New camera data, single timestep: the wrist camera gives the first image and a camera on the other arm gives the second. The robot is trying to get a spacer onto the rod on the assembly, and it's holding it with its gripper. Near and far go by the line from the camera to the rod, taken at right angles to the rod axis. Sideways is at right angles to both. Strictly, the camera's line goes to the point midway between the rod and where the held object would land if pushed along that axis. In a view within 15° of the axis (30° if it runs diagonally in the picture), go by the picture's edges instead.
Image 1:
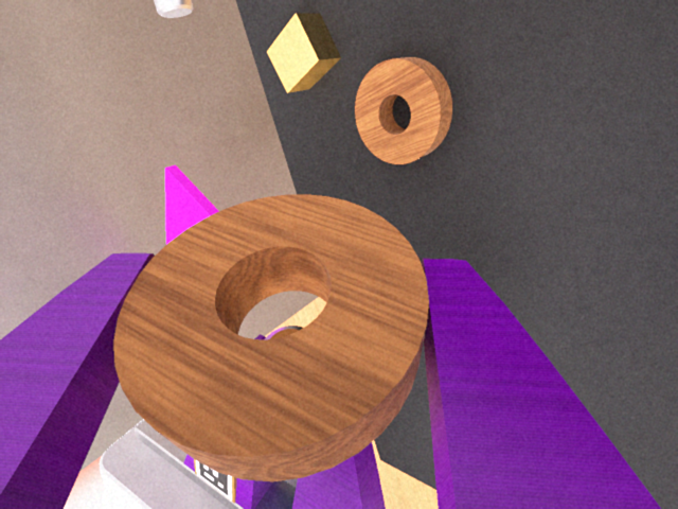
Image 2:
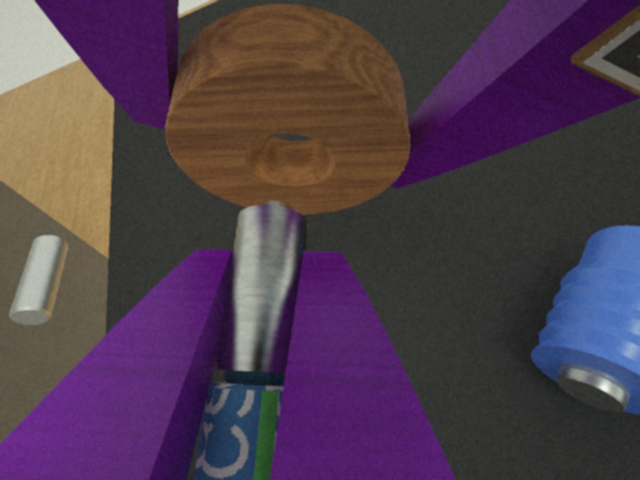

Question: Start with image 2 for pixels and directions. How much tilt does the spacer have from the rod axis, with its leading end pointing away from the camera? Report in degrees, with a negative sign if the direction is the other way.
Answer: -1

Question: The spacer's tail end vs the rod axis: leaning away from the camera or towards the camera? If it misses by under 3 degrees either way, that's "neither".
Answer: neither

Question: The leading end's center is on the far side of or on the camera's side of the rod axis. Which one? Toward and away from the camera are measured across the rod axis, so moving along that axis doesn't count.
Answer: Camera's side
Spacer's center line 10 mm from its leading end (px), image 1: [277, 298]
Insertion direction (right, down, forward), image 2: [-0.04, 0.93, -0.37]
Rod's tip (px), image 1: [287, 348]
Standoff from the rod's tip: 1.10 cm

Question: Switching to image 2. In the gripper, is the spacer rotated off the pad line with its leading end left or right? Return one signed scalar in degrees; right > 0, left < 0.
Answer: 2
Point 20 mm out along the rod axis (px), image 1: [269, 293]

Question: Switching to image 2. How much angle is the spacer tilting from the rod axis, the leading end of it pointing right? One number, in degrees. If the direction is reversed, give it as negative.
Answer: 2

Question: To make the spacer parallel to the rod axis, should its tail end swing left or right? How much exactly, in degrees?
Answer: Right, 2 degrees
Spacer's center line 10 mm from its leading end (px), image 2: [292, 125]
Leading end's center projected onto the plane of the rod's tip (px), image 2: [286, 209]

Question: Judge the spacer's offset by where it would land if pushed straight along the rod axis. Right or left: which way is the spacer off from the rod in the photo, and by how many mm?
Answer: Right, 2.4 mm

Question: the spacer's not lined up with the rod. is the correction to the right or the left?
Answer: to the left
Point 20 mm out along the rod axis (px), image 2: [282, 131]
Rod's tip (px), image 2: [274, 211]
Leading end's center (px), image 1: [287, 330]
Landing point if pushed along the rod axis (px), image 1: [295, 357]
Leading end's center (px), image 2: [290, 163]
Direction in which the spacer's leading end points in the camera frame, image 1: [0.07, 0.68, 0.73]
